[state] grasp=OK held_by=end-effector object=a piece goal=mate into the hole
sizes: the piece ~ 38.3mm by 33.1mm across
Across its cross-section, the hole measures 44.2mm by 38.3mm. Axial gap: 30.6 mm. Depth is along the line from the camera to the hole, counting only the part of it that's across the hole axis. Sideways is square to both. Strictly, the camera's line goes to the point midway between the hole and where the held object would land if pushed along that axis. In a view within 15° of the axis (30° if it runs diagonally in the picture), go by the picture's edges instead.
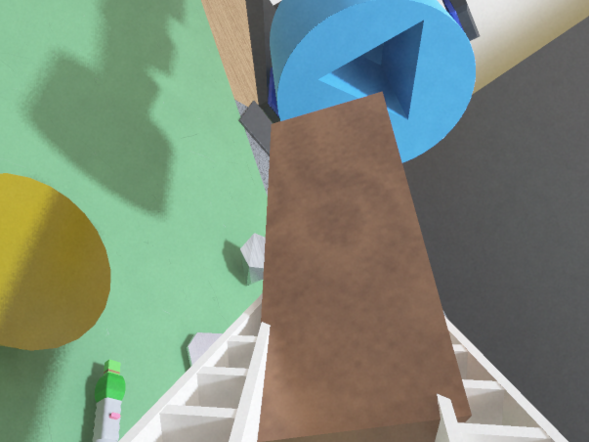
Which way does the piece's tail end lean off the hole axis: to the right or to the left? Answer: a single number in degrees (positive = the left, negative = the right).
5
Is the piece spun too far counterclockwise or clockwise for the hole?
Clockwise
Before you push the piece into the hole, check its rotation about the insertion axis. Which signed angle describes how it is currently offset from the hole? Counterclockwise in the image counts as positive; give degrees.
-11°
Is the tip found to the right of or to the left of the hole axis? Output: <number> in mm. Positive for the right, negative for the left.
-24
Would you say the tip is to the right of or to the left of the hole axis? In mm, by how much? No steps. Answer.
Left, 24 mm
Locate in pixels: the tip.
(334, 133)
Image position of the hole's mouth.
(383, 75)
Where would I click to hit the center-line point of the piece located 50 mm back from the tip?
(348, 247)
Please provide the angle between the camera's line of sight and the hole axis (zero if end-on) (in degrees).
33°
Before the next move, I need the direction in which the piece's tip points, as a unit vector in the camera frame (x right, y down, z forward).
[0.03, -0.62, 0.78]
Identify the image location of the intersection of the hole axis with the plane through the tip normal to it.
(404, 120)
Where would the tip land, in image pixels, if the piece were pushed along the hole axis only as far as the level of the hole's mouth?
(322, 87)
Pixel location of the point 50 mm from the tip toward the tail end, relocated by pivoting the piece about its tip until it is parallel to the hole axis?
(365, 245)
